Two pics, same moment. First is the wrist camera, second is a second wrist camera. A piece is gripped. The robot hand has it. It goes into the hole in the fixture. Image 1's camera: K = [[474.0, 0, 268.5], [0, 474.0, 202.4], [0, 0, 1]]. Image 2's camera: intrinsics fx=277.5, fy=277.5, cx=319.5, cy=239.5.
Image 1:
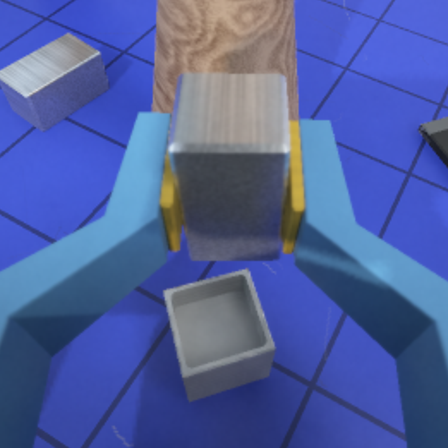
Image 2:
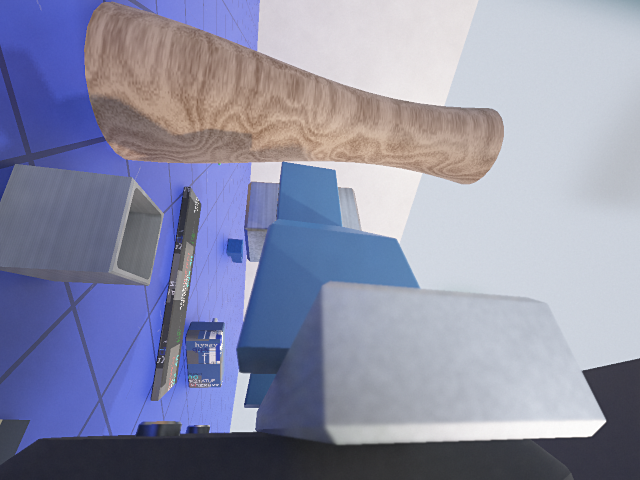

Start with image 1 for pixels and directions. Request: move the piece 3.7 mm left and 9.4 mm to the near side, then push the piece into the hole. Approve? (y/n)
No. Tilt the piece's tail end 2 degrees right and 2 degrees to the near side, pivoting on its tip. Roll it 17 degrees counterclockwise, as seen from its tail end. Then make that move, and guide it straight in.
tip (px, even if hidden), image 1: [236, 225]
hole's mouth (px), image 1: [217, 318]
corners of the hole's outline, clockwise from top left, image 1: [169, 293], [244, 273], [268, 344], [187, 369]
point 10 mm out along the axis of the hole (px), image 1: [217, 299]
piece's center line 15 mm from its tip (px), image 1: [233, 174]
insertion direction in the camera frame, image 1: [-0.07, 0.58, 0.81]
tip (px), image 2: [247, 222]
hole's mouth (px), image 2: [142, 237]
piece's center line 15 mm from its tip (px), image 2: [301, 224]
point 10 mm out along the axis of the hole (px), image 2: [189, 240]
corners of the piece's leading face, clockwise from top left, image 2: [248, 184], [250, 218], [247, 258], [243, 228]
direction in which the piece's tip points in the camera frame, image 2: [-0.98, -0.03, -0.17]
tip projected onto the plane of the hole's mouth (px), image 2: [158, 214]
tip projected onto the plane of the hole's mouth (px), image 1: [234, 278]
